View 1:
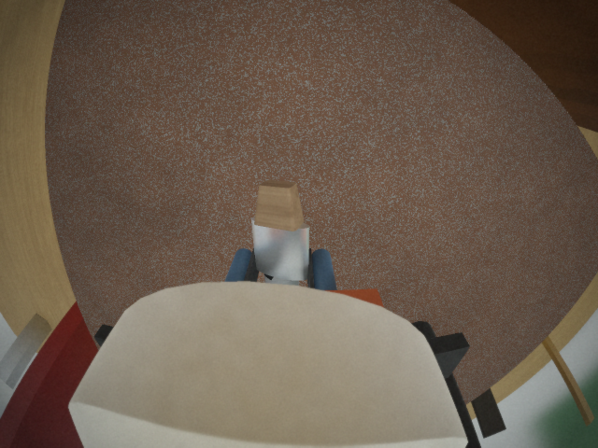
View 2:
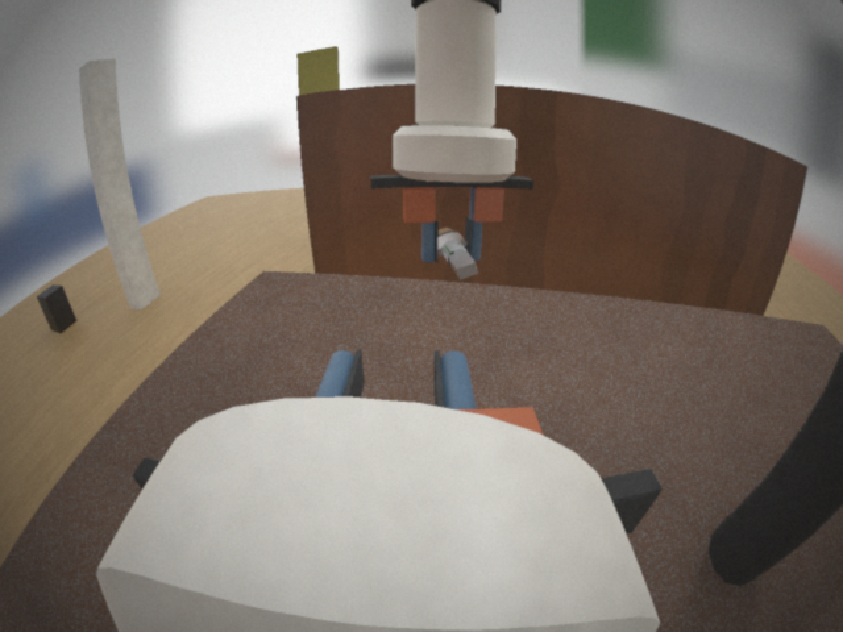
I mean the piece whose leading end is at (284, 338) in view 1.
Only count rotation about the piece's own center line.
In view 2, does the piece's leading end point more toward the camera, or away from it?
Toward
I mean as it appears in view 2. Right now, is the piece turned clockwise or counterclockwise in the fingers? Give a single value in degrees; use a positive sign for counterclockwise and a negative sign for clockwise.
20
